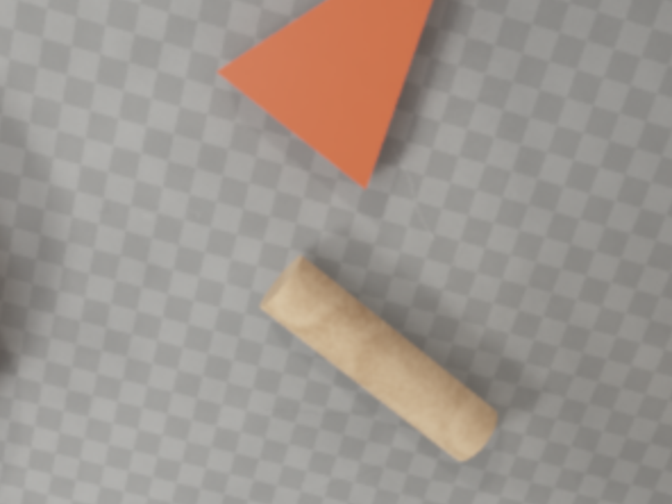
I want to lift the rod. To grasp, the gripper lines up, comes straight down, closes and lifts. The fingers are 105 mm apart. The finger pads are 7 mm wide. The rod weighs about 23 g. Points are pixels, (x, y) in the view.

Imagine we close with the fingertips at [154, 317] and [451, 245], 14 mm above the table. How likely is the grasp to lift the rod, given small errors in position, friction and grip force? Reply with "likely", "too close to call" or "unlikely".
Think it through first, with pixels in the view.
Way in: clear.
The fingers overlap it by 9 mm from their tips.
They meet a corner or a slope.
That's too steep for friction to hold.
Answer: unlikely
